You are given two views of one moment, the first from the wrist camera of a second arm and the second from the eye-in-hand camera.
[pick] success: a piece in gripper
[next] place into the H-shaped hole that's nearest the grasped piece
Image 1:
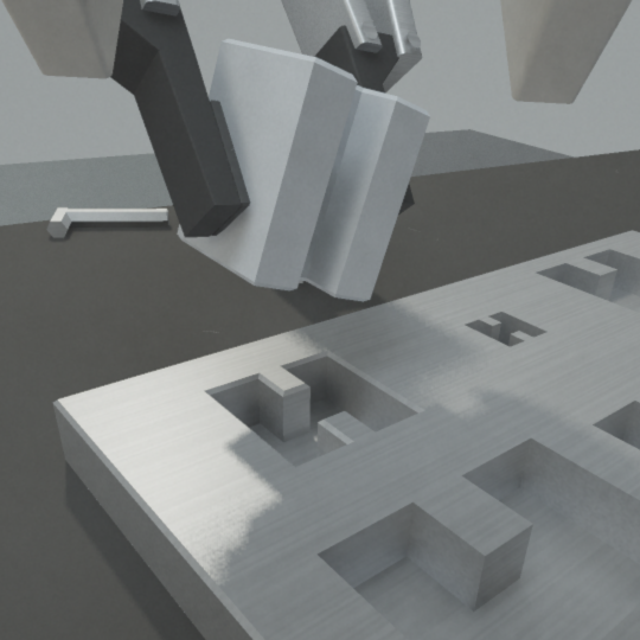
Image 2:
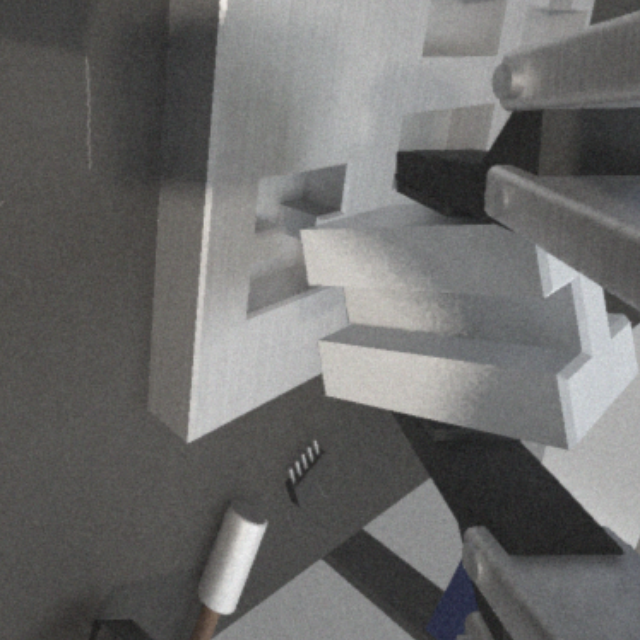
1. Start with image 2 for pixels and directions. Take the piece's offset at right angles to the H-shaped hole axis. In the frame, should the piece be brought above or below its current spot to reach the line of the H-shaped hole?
Above
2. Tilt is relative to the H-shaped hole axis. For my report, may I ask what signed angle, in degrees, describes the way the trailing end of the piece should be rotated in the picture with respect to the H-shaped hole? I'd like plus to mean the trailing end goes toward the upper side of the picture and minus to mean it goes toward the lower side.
-18°
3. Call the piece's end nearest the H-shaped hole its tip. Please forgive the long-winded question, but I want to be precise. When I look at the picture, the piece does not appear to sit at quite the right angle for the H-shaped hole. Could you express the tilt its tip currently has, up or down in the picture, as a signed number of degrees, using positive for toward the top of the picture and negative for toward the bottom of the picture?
-18°
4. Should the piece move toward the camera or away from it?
away
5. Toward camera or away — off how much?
14.2 mm toward the camera.
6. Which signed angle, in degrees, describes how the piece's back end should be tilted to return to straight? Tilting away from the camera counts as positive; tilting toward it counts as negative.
+8°
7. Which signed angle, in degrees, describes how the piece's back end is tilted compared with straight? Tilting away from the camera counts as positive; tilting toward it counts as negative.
-8°
